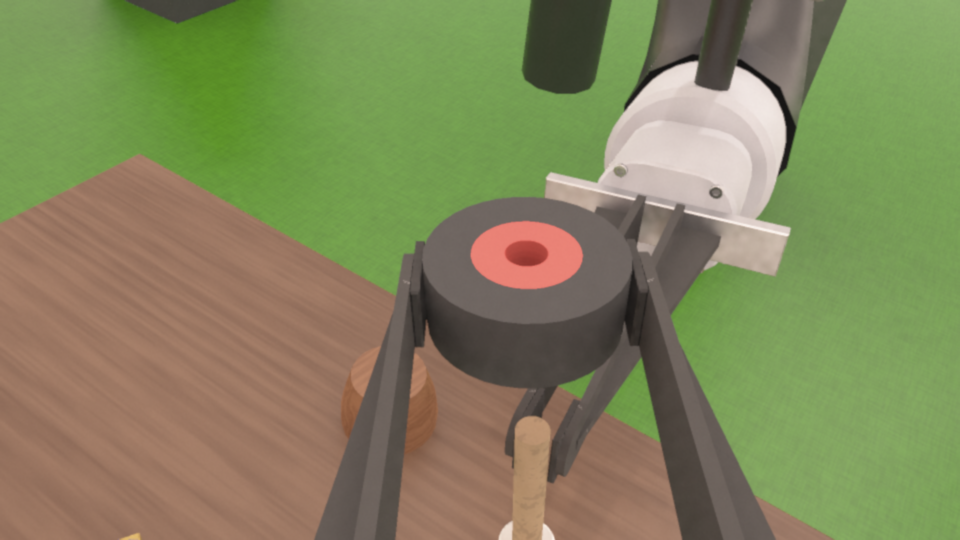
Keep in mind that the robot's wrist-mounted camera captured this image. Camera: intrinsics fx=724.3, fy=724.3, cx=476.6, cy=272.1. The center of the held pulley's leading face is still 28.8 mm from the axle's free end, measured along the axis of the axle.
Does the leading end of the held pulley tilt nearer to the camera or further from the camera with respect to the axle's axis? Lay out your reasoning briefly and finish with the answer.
If it were straight, the held pulley would be seen about 46° from end-on
It's seen about 48° from end-on
Its rear end leans 48 - 46 = 2° further from the camera, so its leading end points nearer to the camera
Answer: nearer

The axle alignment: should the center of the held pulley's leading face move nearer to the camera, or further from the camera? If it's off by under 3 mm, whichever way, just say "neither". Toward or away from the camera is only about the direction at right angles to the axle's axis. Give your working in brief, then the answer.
Leading end at [524, 318], axle at [532, 430]
Gap along the axis ≈ 28.8 mm
Pushed straight on, it lands at [521, 411]
Its miss has a component of 18.3 px further from the camera
Scale that way ≈ 3.62 px/mm
Offset = 18.3 / 3.62 = 5.1 mm
Answer: nearer

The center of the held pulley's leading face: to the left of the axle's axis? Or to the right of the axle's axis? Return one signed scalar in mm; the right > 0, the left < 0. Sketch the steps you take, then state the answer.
Leading end at [524, 318], axle at [532, 430]
Gap along the axis ≈ 28.8 mm
Pushed straight on, it lands at [521, 411]
Its miss has a component of 12.4 px to the left
Scale that way ≈ 4.52 px/mm
Offset = 12.4 / 4.52 = 2.7 mm
Answer: -2.7

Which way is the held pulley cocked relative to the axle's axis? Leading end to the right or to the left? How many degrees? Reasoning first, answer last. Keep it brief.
Leading end at [524, 318]
10 mm back along its center line: [525, 279]
If it were straight, that would be at [525, 280]
The difference has a component of 0.2 px to the left
At about 5.27 px/mm, that's 0.2 / 5.27 = 0.0 mm
Its rear end leans asin(0.0 / 10) = 0° that way
Answer: 0 deg

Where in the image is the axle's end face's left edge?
[515, 429]

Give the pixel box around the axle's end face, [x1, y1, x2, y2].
[515, 416, 550, 445]

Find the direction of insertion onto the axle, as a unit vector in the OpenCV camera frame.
[0.02, 0.76, 0.65]

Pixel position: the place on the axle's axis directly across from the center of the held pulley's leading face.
[537, 337]

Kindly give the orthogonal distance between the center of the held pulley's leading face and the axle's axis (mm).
5.8 mm
